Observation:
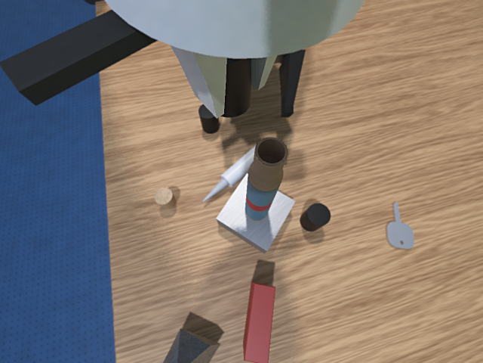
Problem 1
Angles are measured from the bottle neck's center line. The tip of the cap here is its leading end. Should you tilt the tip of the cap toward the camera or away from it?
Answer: away

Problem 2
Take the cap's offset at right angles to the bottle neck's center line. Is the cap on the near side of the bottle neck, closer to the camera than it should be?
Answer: No

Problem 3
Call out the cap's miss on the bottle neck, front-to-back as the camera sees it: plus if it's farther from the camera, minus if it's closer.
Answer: +23.2 mm

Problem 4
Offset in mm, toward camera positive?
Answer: -23.2 mm

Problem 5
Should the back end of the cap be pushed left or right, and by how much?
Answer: Right, 3°

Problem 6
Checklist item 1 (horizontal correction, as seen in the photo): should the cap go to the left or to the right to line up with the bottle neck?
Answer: Right
